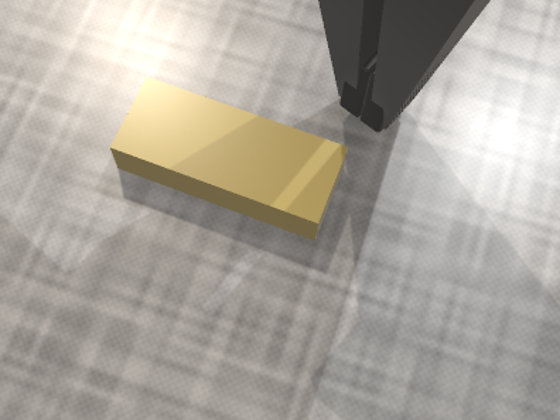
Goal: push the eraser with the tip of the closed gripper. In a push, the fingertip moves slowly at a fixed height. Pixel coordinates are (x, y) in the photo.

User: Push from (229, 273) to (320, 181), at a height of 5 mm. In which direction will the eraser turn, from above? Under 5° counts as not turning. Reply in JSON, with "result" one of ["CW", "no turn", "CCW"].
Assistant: {"result": "CCW"}
